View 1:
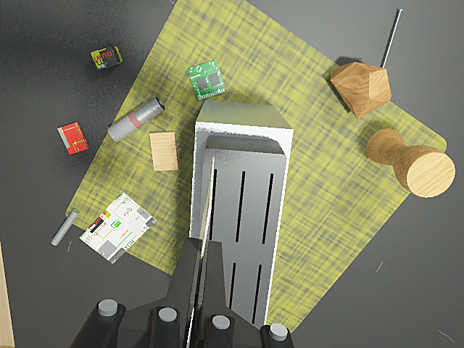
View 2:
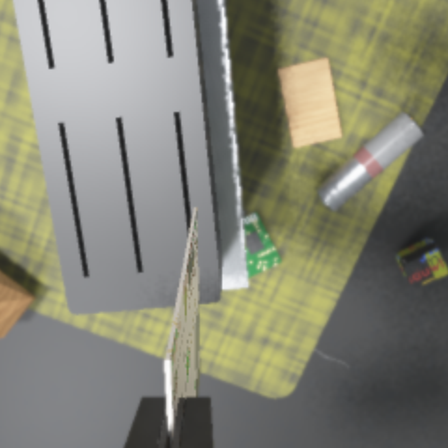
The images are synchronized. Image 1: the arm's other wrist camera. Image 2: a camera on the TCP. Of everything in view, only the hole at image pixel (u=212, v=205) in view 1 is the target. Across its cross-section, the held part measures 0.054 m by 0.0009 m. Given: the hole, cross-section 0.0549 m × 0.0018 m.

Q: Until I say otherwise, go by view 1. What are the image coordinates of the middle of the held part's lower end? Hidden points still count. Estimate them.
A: (206, 202)
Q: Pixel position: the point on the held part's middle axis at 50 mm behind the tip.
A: (202, 237)
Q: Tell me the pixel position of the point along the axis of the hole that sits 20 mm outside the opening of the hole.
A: (211, 217)
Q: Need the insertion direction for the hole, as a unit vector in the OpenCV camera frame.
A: [0.00, -0.33, 0.95]
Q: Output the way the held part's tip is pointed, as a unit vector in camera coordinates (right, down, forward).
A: [-0.02, -0.25, 0.97]
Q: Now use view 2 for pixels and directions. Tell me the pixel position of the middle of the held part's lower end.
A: (197, 293)
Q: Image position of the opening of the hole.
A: (185, 192)
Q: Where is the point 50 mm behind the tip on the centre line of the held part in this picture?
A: (185, 383)
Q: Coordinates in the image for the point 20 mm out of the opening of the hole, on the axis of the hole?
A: (182, 206)
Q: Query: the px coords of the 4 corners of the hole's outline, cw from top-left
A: (174, 114), (179, 113), (196, 265), (191, 266)
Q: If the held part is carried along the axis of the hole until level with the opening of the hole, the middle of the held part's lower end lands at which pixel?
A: (203, 250)
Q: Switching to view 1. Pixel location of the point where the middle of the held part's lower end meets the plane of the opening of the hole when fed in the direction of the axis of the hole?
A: (209, 177)
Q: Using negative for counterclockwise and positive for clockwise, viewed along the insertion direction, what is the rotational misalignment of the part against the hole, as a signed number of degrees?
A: +5°
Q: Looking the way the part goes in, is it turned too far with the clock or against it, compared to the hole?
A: With it
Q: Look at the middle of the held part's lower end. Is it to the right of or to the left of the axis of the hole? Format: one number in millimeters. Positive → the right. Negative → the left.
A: -4.6
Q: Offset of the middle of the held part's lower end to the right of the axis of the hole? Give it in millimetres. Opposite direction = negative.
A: -4.6
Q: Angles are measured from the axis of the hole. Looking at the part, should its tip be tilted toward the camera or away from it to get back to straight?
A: toward
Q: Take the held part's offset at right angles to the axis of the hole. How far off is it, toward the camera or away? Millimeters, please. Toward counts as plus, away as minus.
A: +21.2 mm
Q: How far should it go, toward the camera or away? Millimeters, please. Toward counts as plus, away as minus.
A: -21.2 mm
